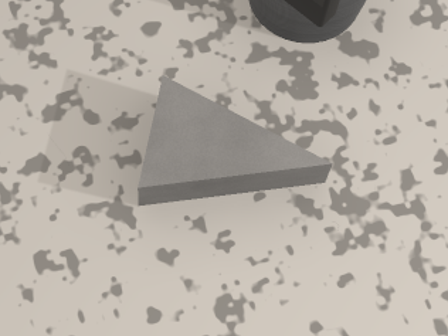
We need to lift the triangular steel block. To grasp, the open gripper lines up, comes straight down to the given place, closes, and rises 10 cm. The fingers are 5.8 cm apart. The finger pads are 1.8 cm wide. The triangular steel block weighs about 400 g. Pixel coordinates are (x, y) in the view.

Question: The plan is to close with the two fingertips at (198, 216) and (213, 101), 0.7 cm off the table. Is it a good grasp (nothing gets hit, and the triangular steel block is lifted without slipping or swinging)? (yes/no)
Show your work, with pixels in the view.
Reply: Way in: clear.
The fingers overlap it by 1.6 cm from their tips.
Width at the pads: 4.4 cm
Once gripped, the pads press on it about 20° from head-on.
Weight: about 400 g
Center of mass: (209, 151), 0.2 cm horizontally from the middle of where it's gripped
The pads can hold that.
Answer: yes
